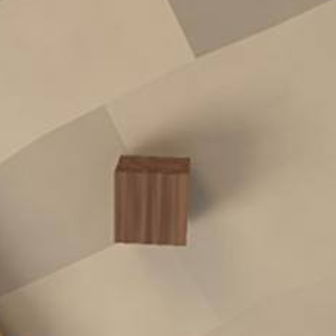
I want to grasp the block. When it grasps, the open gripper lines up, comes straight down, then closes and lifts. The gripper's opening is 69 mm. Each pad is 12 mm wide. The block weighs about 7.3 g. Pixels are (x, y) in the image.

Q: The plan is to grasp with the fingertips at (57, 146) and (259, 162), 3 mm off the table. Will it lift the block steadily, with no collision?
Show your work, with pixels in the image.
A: Way in: clear.
The fingers overlap it by 17 mm from their tips.
Width at the pads: 23 mm
Once gripped, the pads press on it head-on.
Weight: about 7.3 g
Center of mass: (152, 199), 12 mm horizontally from the middle of where it's gripped
The pads can hold that.
Answer: Yes.
